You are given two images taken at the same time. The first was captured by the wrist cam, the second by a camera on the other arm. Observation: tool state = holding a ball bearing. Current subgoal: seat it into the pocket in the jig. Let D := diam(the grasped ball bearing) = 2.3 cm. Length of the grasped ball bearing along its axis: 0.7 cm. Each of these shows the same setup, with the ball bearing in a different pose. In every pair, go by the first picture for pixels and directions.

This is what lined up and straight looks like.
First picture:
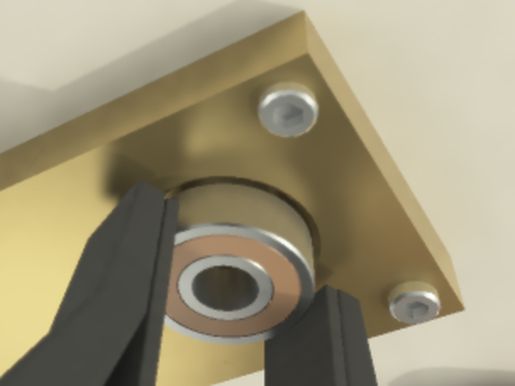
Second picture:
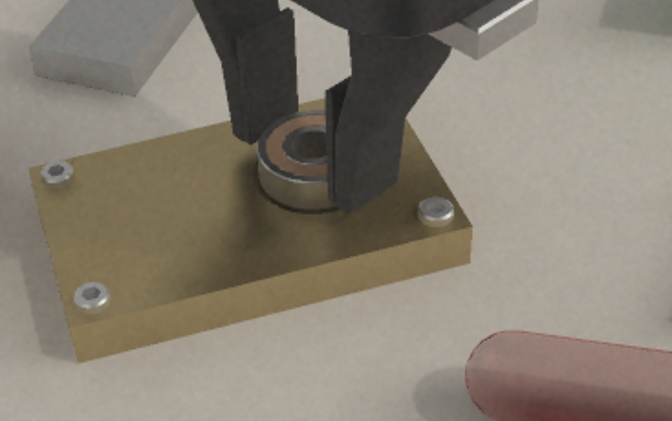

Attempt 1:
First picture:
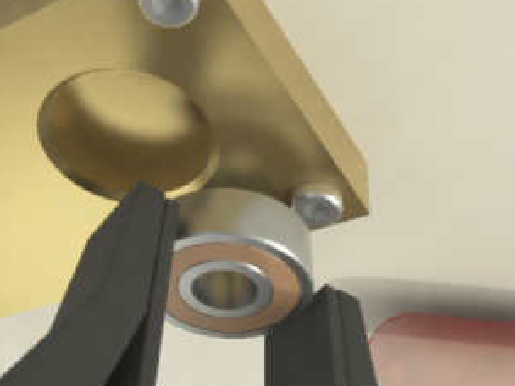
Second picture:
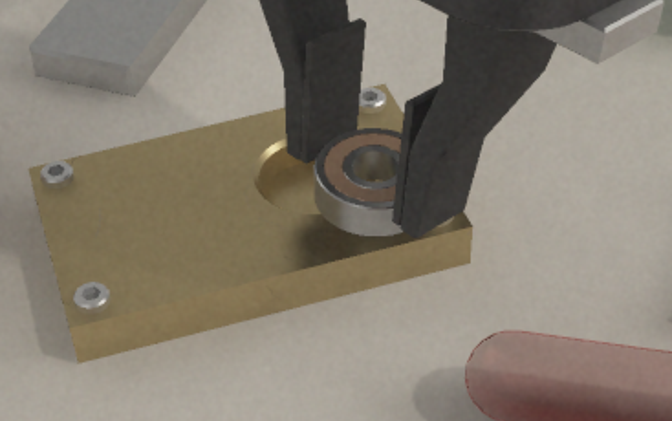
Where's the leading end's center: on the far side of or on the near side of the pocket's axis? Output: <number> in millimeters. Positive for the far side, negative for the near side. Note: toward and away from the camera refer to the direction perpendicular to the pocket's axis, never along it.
9.0
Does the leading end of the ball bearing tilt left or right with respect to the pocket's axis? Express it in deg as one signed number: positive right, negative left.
-3.2
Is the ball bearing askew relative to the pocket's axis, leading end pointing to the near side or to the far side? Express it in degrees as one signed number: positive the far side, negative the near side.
-0.2
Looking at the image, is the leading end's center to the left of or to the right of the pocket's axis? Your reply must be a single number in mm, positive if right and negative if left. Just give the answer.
16.2
